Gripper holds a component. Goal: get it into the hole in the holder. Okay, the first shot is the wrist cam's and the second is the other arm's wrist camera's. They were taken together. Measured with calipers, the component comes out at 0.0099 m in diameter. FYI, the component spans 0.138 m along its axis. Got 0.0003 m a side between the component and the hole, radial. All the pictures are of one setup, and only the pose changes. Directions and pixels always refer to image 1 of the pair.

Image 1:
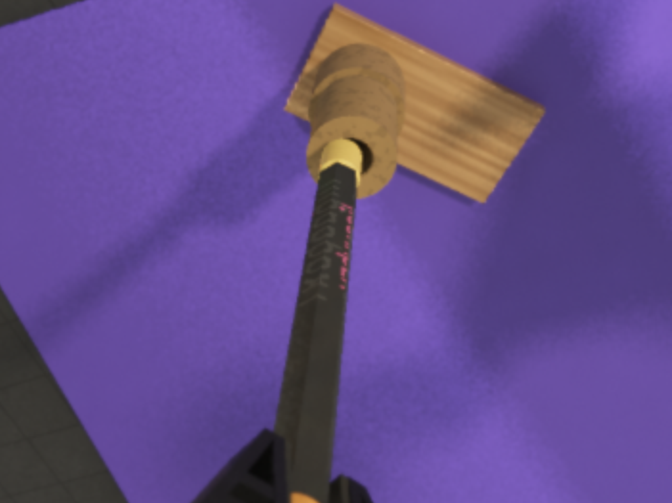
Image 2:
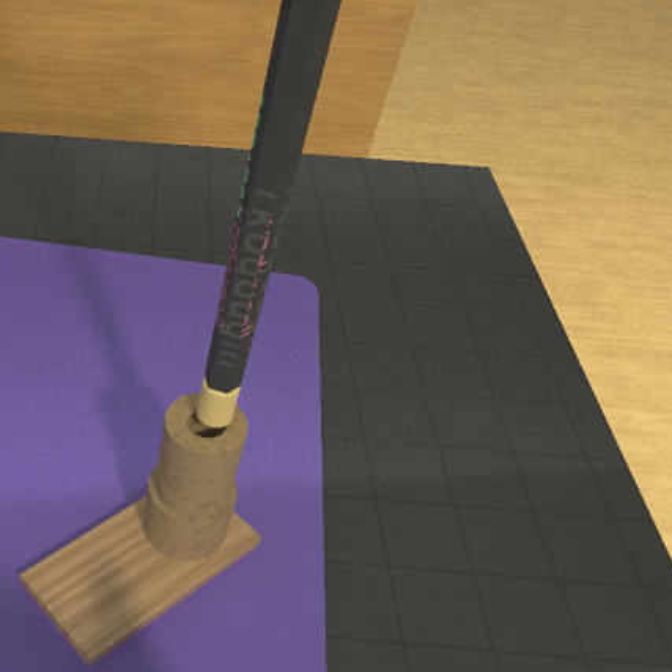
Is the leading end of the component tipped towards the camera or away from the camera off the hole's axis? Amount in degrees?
0°
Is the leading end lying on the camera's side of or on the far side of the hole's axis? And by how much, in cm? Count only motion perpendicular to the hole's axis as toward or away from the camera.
0.09 cm to the camera's side
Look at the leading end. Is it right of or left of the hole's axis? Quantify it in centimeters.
0.24 cm left
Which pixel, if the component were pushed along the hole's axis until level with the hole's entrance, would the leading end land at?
(342, 154)

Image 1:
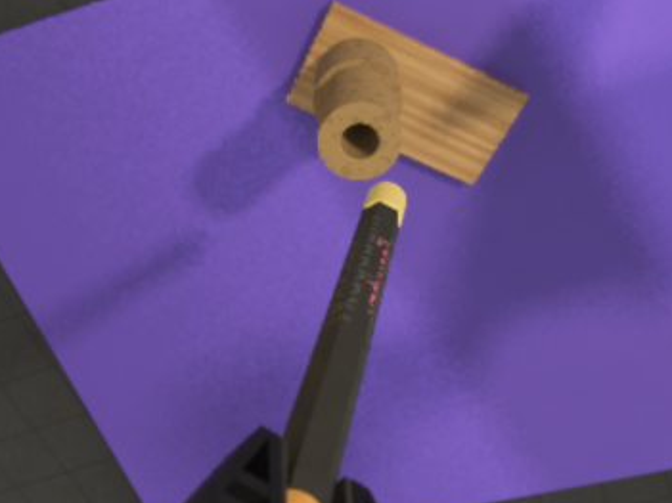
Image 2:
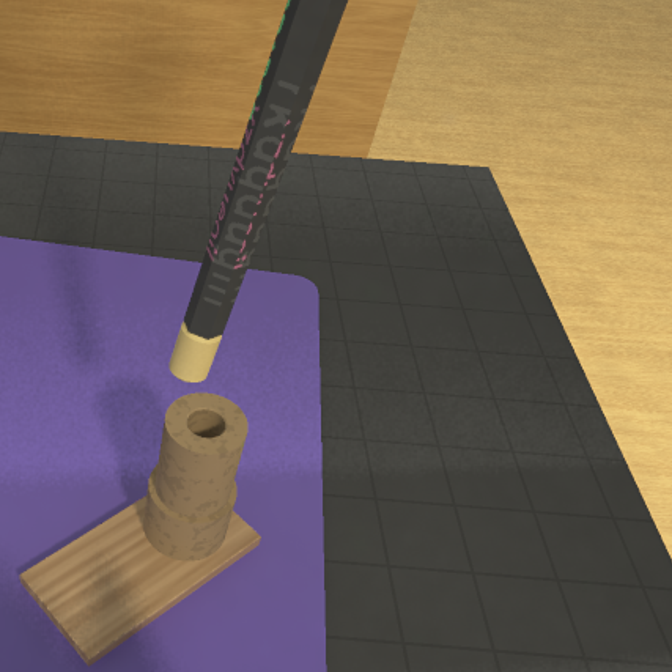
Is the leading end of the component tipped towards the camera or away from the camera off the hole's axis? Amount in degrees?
6° away
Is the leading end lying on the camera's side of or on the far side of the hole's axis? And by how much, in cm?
0.65 cm to the far side
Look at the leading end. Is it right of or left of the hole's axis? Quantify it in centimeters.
0.61 cm right
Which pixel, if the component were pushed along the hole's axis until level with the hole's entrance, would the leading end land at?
(383, 162)

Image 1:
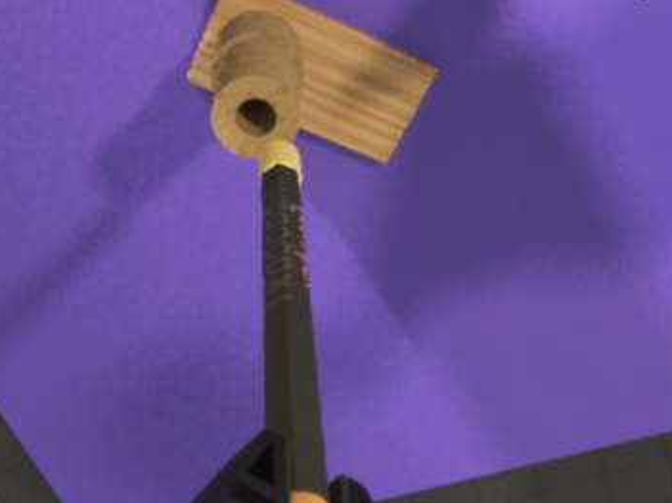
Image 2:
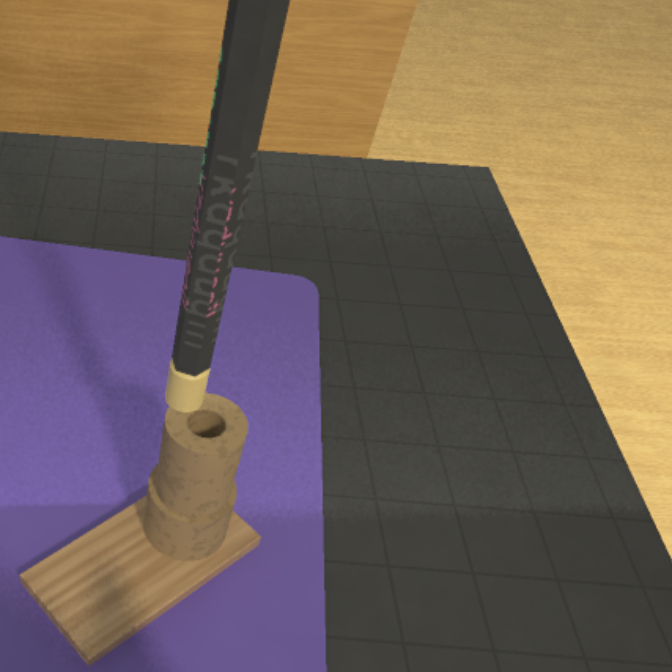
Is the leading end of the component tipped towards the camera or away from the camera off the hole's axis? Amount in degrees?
1° away
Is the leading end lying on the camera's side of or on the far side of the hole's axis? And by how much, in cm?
0.54 cm to the far side
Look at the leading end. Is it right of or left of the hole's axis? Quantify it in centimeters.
0.63 cm right
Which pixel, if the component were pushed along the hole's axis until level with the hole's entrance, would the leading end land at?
(279, 138)

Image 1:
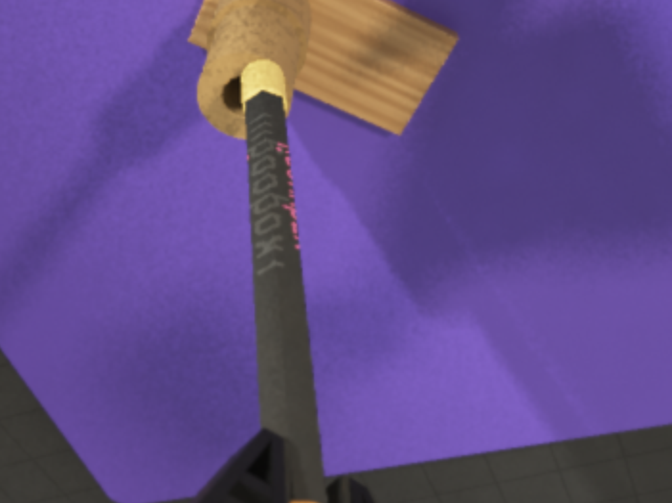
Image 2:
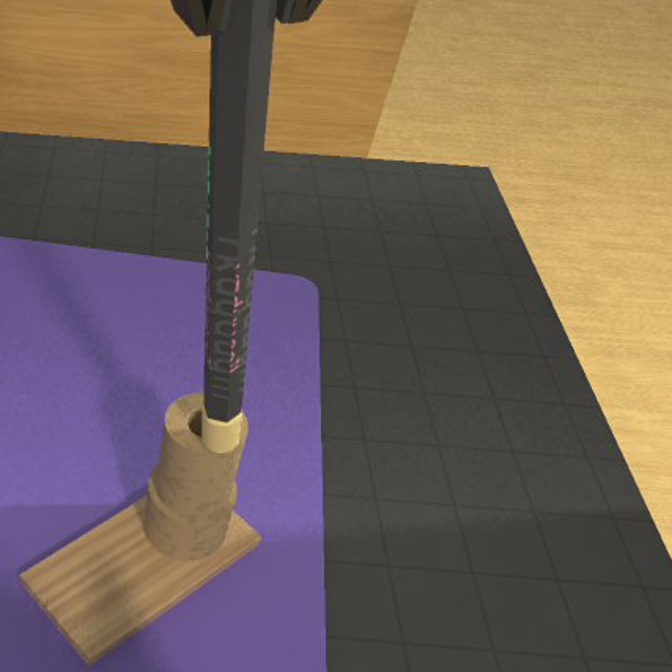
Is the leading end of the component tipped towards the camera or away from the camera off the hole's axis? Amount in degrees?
2° towards
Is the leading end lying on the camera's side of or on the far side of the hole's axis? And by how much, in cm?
0.69 cm to the camera's side
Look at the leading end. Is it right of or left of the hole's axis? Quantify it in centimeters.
0.31 cm right
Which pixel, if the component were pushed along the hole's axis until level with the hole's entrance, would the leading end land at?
(262, 75)

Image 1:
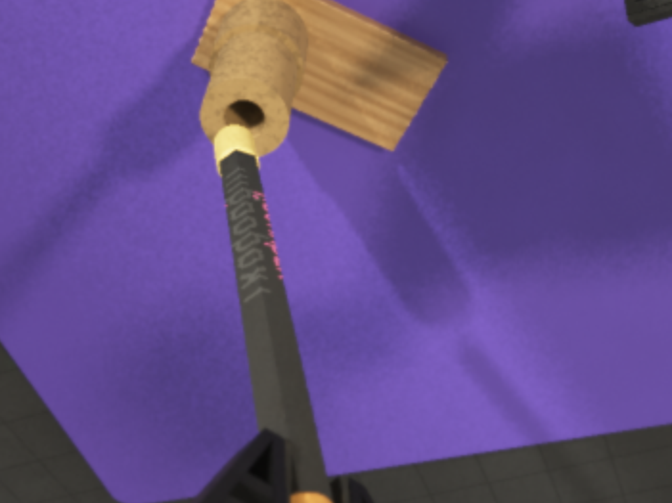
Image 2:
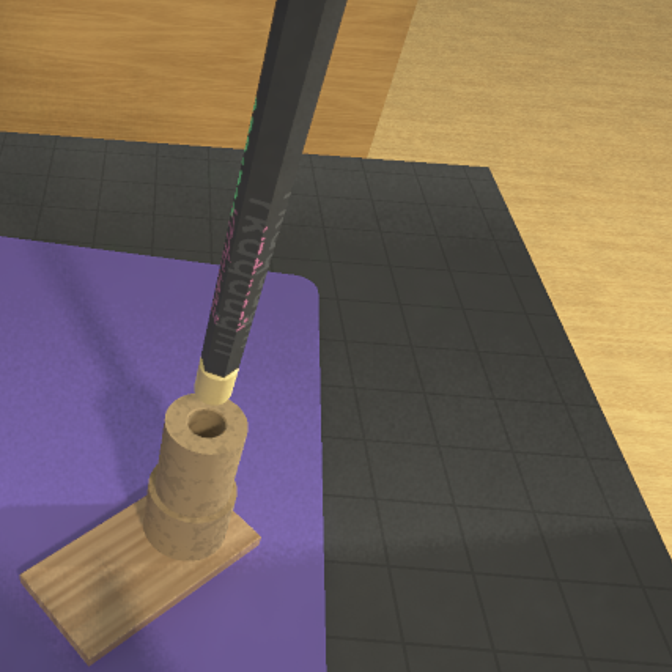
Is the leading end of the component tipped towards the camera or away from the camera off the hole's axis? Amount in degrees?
7° away
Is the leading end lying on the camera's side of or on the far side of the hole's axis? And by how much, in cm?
0.09 cm to the far side
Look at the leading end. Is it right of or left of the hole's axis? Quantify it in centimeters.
0.12 cm left
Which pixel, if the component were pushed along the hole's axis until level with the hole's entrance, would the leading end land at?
(239, 121)

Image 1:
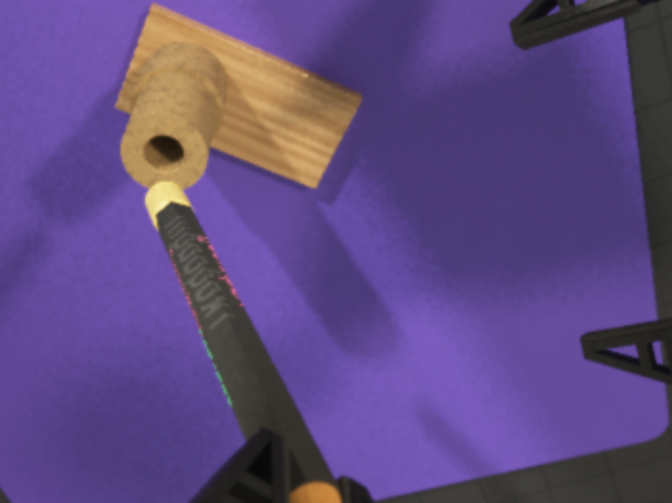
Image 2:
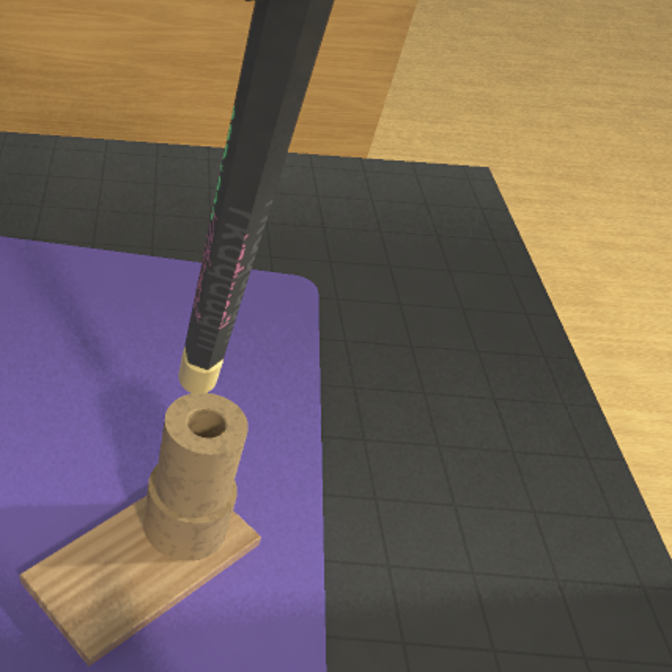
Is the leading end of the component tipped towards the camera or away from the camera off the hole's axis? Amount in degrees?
12° away
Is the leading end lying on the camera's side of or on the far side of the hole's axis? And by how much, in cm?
0.34 cm to the far side
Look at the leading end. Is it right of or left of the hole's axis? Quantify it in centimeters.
0.32 cm right
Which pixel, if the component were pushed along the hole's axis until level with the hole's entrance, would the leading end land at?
(172, 168)
